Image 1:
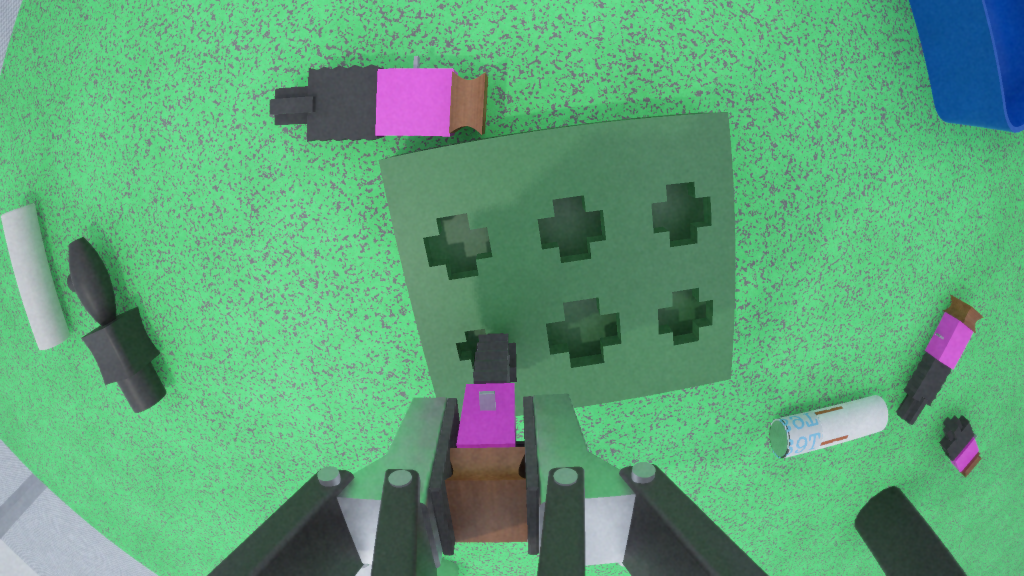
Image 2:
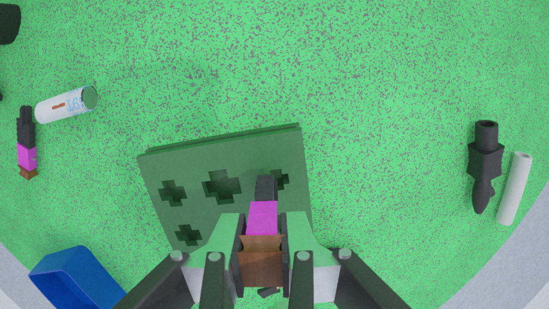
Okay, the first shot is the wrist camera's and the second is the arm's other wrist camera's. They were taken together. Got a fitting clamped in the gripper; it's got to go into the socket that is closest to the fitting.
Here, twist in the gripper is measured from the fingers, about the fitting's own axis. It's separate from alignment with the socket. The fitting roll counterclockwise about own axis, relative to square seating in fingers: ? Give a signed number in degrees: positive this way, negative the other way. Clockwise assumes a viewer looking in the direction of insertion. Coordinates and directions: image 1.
0

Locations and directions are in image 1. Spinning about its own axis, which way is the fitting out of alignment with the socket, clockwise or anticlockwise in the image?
It's out clockwise.

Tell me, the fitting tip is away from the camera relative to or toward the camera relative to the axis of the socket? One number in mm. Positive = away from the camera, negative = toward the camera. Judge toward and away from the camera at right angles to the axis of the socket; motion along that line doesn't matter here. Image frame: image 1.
-2.1

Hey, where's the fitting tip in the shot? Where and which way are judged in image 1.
[496, 349]

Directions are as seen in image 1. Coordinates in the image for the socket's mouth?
[478, 349]

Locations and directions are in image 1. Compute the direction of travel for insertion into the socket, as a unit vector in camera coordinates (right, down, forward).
[0.00, -0.34, 0.94]

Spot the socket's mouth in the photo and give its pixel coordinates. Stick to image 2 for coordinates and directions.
[277, 180]

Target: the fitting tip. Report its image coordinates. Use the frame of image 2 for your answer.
[267, 184]

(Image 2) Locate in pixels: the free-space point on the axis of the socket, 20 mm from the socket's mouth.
[277, 194]

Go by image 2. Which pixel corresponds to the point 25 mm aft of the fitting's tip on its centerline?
[265, 203]

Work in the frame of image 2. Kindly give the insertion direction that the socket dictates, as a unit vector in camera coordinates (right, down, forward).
[0.00, -0.34, 0.94]

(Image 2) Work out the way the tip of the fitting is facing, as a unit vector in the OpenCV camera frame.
[0.00, -0.34, 0.94]

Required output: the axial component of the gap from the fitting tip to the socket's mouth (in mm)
3.0

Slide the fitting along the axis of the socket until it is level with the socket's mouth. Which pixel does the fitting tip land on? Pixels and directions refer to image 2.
[267, 182]

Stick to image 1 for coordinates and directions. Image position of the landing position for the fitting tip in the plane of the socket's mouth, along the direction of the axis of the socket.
[497, 346]

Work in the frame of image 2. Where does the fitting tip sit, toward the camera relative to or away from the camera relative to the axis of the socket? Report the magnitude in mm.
1.5 mm away

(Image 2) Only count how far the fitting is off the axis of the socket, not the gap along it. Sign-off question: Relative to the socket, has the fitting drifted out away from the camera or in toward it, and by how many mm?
Out away from the camera, 1.5 mm

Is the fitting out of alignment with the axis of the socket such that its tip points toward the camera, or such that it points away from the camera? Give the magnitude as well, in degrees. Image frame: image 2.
0°
